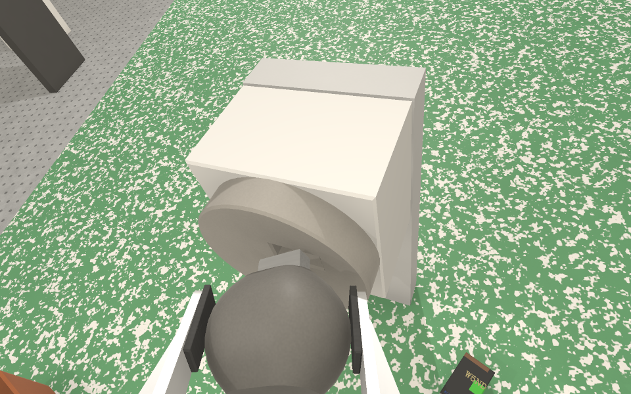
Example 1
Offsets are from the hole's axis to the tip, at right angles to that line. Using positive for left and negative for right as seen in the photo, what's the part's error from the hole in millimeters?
+3.8 mm

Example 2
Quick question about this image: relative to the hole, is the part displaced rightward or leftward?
It's displaced leftward.

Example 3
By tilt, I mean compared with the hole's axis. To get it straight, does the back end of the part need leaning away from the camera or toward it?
Away from the camera

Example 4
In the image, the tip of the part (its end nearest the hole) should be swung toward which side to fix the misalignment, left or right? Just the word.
right

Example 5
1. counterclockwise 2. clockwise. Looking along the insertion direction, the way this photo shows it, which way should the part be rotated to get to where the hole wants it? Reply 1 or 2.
2

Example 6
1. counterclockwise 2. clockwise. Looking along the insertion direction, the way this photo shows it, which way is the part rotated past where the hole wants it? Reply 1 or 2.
1

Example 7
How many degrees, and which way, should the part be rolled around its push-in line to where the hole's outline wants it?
17.3° clockwise.

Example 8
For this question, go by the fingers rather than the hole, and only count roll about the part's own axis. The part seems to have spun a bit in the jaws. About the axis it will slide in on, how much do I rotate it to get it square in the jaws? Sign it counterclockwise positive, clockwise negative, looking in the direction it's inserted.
-26.9°

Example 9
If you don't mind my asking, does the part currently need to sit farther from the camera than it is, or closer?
farther

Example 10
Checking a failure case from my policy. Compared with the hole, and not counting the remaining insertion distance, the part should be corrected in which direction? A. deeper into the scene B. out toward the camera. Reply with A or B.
A
